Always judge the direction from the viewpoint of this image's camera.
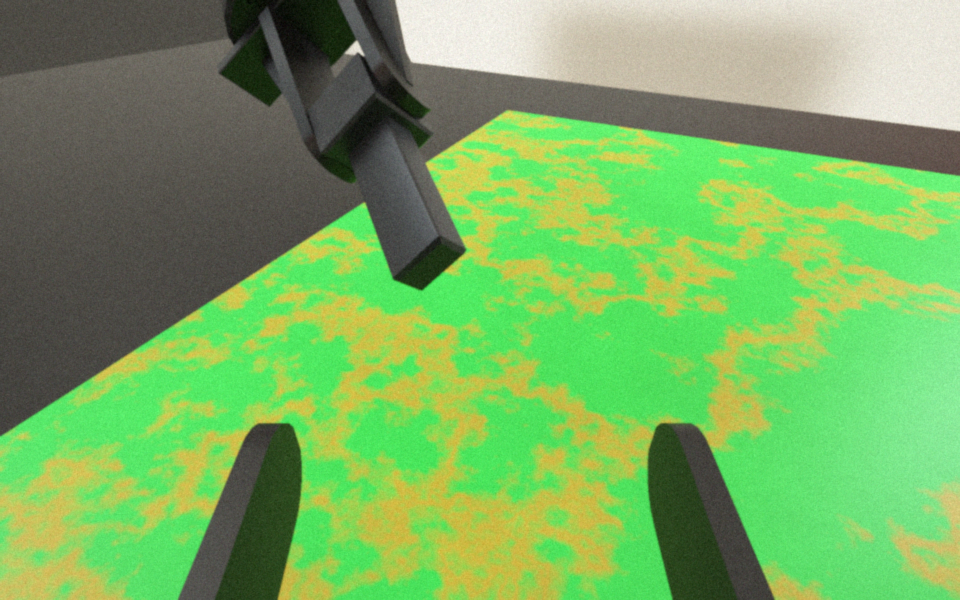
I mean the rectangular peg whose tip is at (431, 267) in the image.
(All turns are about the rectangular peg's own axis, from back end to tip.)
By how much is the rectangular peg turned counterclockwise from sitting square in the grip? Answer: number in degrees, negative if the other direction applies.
3.5
